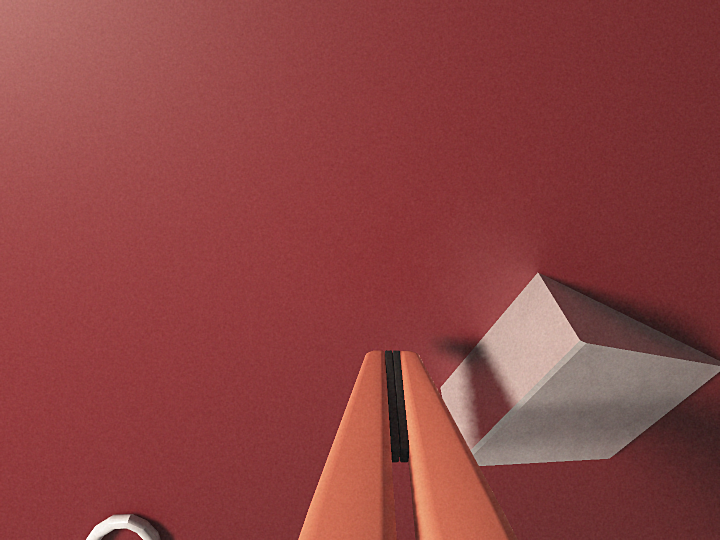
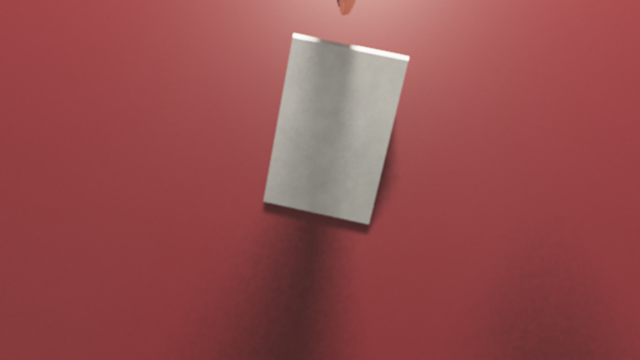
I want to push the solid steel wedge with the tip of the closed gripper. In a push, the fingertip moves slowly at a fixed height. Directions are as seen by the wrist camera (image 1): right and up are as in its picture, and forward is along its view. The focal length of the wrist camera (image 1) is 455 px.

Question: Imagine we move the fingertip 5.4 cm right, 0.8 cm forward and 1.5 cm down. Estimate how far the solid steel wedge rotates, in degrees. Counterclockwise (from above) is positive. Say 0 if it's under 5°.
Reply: 0

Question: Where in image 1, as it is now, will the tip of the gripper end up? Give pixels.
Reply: [561, 396]

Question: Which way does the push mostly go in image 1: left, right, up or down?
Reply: right

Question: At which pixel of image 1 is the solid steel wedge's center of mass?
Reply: [564, 387]

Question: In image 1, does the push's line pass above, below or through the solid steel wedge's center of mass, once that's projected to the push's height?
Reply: Through it

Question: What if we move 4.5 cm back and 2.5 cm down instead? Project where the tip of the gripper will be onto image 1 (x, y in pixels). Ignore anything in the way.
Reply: [407, 522]

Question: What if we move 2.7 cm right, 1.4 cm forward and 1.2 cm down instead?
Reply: [472, 383]

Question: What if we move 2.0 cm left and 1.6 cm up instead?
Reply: [327, 301]
